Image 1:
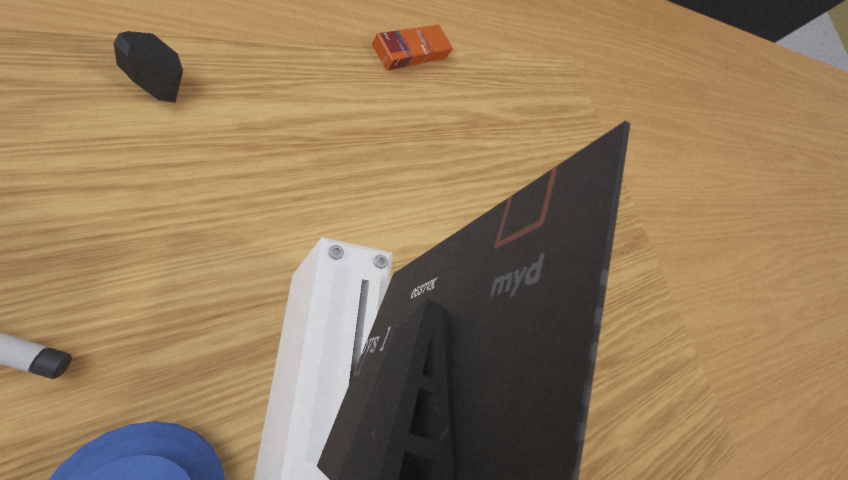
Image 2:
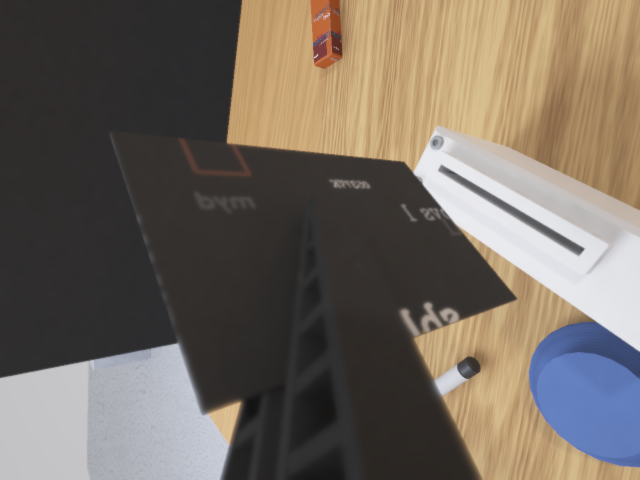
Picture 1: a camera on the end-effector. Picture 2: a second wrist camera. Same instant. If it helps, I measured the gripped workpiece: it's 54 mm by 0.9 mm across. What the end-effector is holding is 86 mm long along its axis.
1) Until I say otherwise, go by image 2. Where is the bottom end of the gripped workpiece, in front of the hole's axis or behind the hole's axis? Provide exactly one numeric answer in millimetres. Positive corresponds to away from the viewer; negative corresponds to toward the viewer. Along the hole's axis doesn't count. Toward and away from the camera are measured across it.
1.4

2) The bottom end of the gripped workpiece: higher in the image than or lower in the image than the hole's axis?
Lower

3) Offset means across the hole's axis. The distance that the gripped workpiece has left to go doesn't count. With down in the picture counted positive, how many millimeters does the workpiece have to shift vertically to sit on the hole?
-6.7 mm

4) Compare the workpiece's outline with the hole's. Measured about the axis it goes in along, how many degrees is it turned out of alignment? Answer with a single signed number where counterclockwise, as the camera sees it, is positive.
-16 degrees

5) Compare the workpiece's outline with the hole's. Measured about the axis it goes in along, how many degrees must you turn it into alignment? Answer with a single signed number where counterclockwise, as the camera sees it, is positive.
+16 degrees
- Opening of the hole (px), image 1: (355, 360)
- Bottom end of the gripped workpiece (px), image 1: (360, 360)
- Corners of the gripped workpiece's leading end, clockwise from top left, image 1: (391, 277), (394, 278), (321, 461), (318, 460)
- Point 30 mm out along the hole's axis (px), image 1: (388, 354)
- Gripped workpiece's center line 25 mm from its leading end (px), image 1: (389, 356)
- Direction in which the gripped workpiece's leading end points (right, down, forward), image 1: [-0.42, 0.28, 0.86]
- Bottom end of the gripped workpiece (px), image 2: (454, 223)
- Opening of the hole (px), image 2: (501, 204)
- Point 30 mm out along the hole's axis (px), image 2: (452, 200)
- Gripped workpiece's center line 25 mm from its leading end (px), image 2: (400, 227)
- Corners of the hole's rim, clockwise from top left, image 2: (441, 164), (585, 248), (578, 256), (437, 171)
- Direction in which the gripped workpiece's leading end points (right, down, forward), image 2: [0.77, -0.08, 0.63]
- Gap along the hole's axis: 25.8 mm
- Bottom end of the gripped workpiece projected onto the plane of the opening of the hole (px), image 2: (495, 224)
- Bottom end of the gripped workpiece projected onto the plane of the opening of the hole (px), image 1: (335, 364)

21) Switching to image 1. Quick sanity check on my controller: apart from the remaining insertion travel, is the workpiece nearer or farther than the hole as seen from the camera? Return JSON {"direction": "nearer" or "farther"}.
{"direction": "nearer"}

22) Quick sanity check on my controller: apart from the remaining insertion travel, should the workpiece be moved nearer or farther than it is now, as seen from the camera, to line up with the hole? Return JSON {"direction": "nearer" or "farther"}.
{"direction": "farther"}
